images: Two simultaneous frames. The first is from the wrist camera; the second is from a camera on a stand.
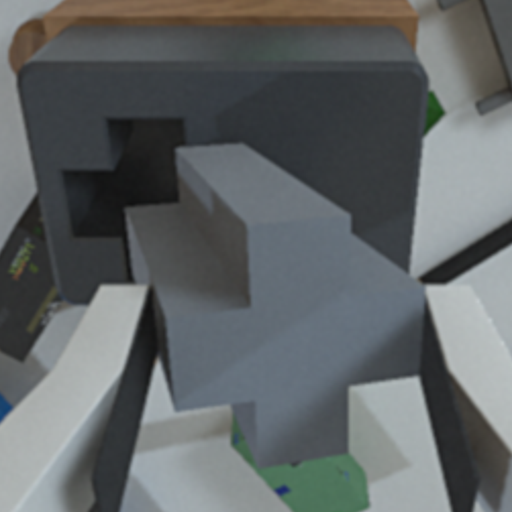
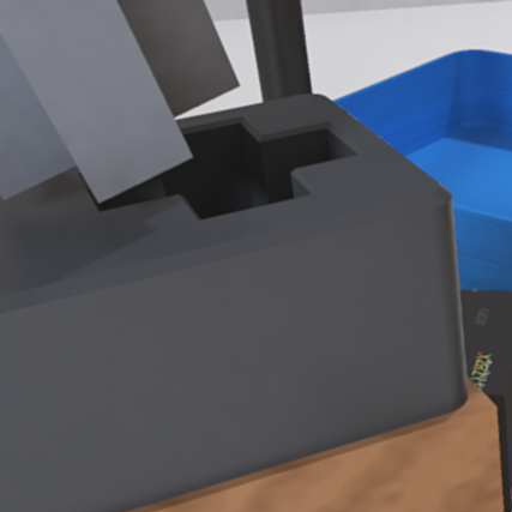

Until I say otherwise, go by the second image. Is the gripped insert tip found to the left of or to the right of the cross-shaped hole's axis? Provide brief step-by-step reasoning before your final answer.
Tip at [112, 120], cross-shaped hole at [222, 163]
Gap along the axis ≈ 9.7 mm
Pushed straight in, it lands at [125, 179]
Its miss has a component of 98.8 px to the left
Scale that way ≈ 6.37 px/mm
Offset = 98.8 / 6.37 = 15.5 mm
Answer: left
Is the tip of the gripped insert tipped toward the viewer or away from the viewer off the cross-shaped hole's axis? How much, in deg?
14° away
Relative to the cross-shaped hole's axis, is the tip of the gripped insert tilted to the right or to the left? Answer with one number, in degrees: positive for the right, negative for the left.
+13
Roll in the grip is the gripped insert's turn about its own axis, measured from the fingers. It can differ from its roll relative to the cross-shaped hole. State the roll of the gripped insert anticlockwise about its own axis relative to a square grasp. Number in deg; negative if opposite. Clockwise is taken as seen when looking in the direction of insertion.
+2
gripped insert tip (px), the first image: [214, 232]
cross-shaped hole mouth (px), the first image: [153, 206]
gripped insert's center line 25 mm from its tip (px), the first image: [237, 262]
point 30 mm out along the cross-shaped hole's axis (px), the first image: [132, 265]
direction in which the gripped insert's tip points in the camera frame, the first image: [-0.27, -0.38, 0.89]
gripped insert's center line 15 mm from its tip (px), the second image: [68, 37]
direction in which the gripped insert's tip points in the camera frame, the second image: [0.22, 0.67, 0.71]
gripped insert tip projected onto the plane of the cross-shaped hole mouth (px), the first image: [218, 214]
